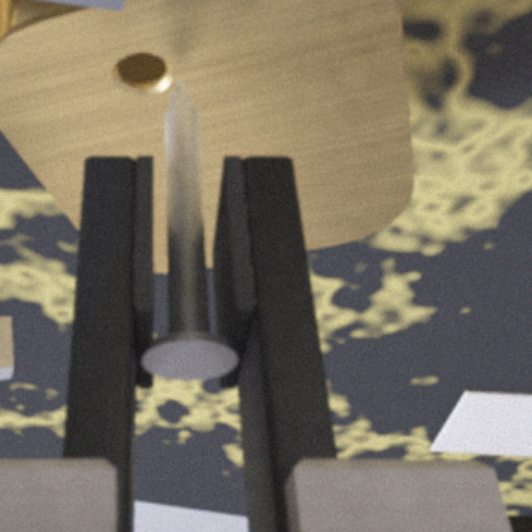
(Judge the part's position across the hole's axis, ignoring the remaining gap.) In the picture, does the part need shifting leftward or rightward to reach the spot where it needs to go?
It needs shifting leftward.
